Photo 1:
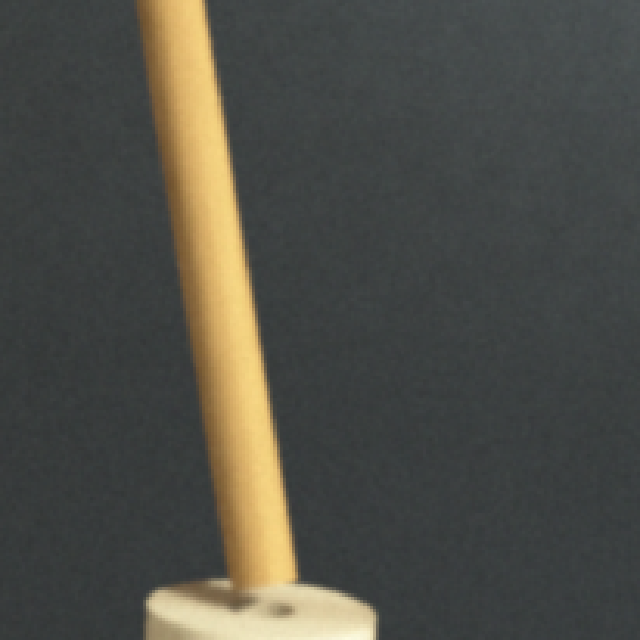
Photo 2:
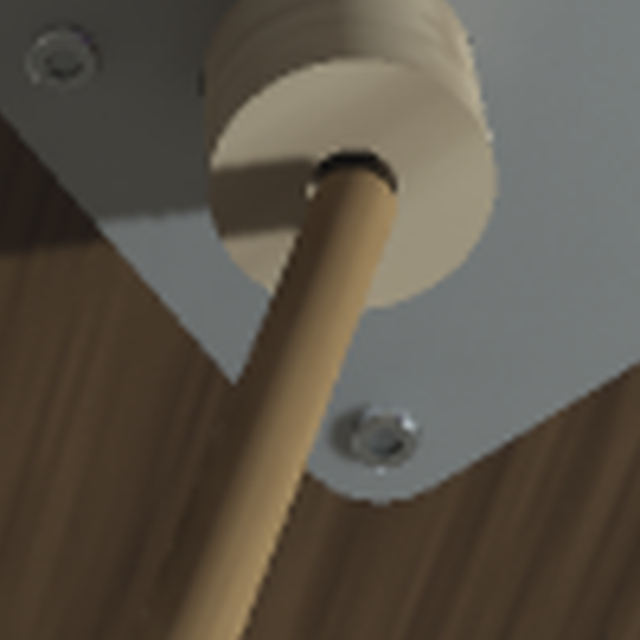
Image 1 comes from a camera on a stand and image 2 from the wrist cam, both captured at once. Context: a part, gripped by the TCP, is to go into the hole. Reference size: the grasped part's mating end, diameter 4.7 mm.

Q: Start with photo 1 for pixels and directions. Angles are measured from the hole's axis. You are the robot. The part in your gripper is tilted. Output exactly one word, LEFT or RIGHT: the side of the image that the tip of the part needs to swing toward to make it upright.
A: LEFT
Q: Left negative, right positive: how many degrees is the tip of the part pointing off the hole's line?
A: 14°
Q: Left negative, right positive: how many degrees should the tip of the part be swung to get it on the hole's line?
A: -14°
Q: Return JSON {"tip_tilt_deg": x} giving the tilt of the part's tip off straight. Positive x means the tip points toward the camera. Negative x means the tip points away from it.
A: {"tip_tilt_deg": 9}
